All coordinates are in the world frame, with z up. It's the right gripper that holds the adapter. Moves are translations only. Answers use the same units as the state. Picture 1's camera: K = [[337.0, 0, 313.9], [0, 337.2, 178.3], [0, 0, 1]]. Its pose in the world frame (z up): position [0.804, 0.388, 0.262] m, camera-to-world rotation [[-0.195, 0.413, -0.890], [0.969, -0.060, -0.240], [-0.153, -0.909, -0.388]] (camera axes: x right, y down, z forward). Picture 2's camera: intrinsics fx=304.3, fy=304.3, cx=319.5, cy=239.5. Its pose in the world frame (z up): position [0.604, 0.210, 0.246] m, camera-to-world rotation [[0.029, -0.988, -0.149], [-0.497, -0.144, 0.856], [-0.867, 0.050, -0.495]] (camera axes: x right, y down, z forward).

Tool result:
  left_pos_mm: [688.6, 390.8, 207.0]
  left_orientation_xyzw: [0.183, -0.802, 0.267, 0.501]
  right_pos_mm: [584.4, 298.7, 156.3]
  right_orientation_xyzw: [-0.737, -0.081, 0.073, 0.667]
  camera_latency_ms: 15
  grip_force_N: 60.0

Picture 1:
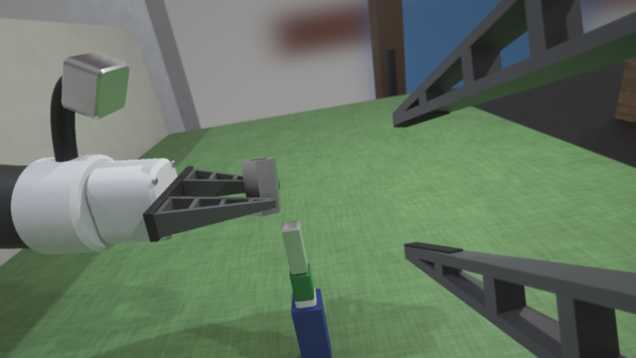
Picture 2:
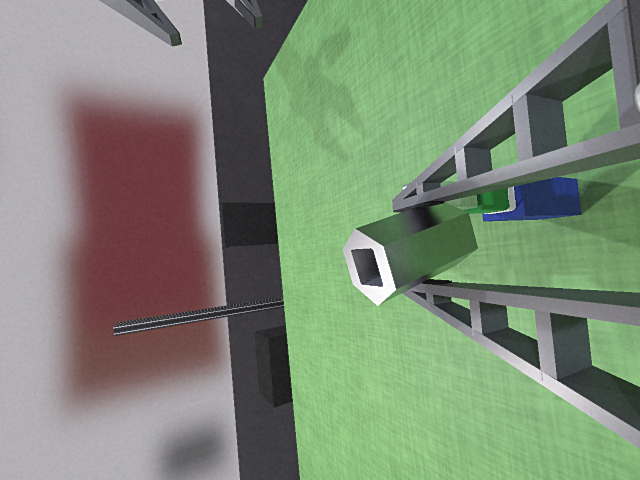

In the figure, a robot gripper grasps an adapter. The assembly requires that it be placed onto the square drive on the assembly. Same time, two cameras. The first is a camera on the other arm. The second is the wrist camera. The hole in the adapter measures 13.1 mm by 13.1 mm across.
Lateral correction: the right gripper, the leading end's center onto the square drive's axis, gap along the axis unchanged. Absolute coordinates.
[598.5, 322.1, 156.3]
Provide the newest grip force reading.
60.0 N
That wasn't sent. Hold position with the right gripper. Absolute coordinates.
[584.4, 298.7, 156.3]
